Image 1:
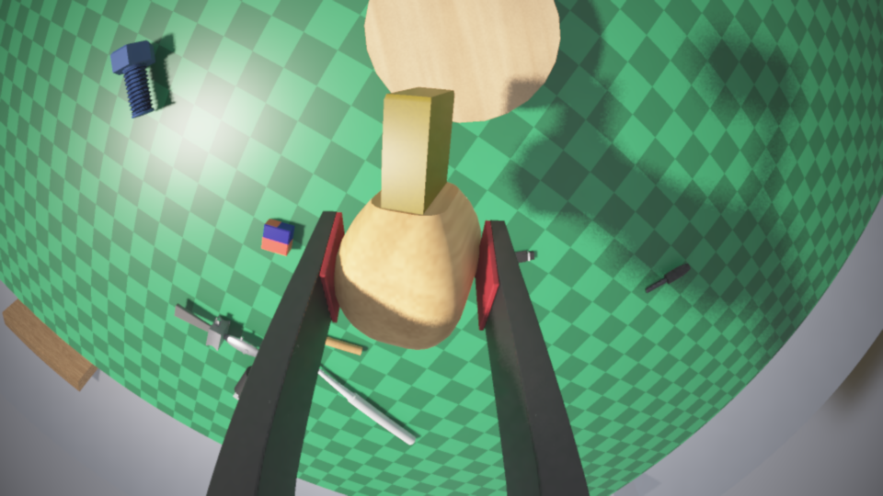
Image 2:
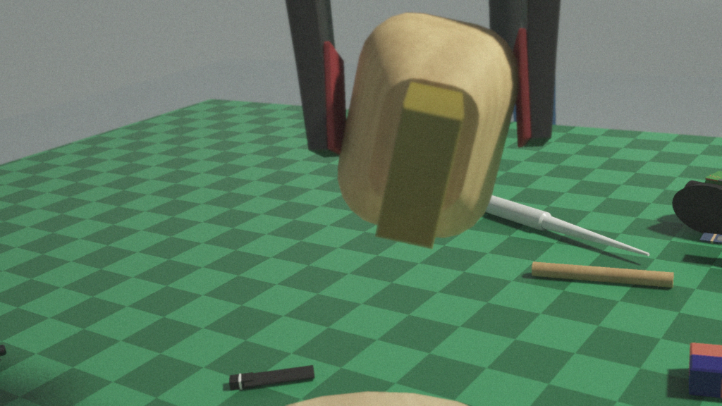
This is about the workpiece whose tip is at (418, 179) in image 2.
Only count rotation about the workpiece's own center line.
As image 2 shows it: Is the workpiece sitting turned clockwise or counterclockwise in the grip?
Clockwise

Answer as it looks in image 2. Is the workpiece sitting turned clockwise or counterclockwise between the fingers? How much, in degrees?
Clockwise, 16 degrees
